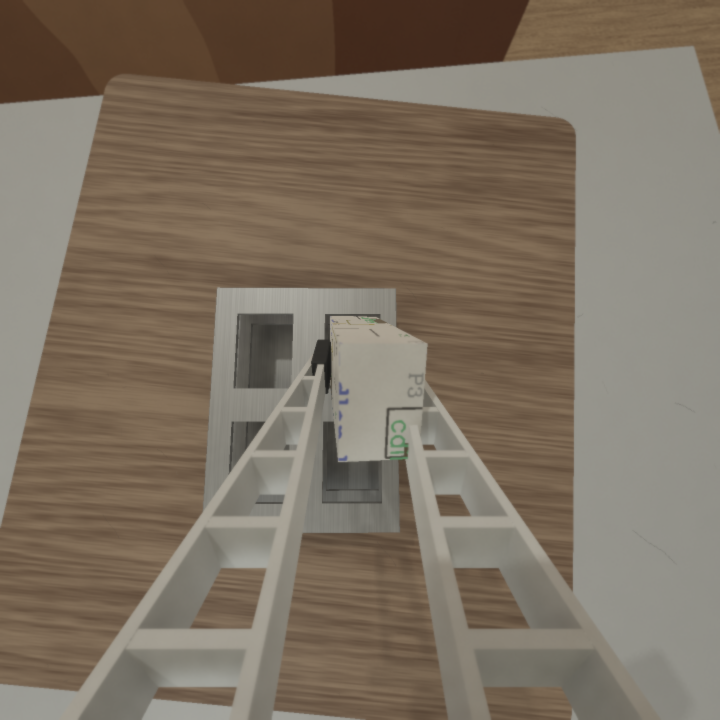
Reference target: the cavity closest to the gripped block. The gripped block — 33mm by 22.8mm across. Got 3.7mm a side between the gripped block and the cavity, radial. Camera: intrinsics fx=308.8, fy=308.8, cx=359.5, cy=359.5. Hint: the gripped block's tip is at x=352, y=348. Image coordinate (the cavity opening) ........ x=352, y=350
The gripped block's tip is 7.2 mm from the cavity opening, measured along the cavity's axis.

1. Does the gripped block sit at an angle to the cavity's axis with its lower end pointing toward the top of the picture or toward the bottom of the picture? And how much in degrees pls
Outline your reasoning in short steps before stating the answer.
Lower end at x=352, y=348
50 mm back along its center line: x=366, y=375
If it were straight, that would be at x=350, y=324
The difference has a component of 49.2 px toward the bottom of the picture
At about 2.8 px/mm, that's 49.2 / 2.8 = 17.6 mm
Its top leans asin(17.6 / 50) = 21° that way, so its lower end points toward the top of the picture
Answer: Up, 21°
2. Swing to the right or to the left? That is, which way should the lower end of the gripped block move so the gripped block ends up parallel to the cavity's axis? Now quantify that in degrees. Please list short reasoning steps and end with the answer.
Lower end at x=352, y=348
50 mm back along its center line: x=366, y=375
If it were straight, that would be at x=350, y=324
The difference has a component of 15.8 px to the right
At about 2.84 px/mm, that's 15.8 / 2.84 = 5.6 mm
Its top leans asin(5.6 / 50) = 6° that way, so its lower end points to the left
Answer: Right, 6°
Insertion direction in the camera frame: [-0.01, 0.13, 0.99]
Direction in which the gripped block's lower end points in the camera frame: [-0.13, -0.23, 0.97]
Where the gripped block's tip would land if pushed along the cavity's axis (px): x=352, y=350
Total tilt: 22°
